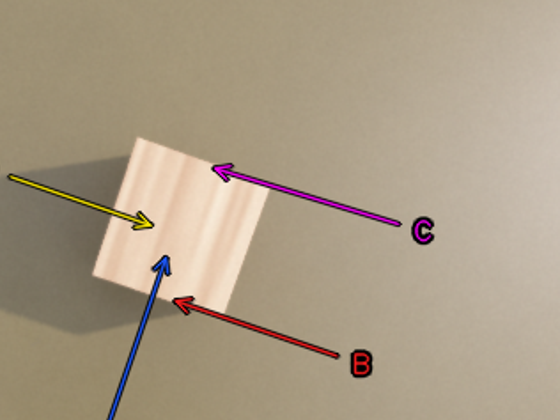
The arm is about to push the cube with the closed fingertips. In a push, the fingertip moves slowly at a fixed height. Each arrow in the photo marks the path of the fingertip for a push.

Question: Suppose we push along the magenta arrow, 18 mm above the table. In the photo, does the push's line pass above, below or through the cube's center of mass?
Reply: Above it

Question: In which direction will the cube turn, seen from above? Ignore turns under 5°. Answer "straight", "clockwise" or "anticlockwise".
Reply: anticlockwise
